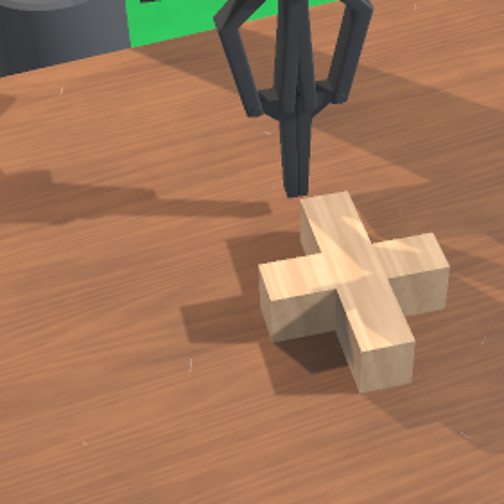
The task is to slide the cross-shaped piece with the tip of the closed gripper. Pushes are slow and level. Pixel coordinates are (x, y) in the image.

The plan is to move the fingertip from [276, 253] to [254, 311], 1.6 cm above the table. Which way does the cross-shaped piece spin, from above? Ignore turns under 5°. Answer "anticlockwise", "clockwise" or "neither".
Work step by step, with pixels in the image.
In the image, it goes mostly down.
The center of mass is at [353, 287].
The push's line passes left of the center of mass.
Pushing down, left of the center of mass, turns it counterclockwise.
Answer: anticlockwise
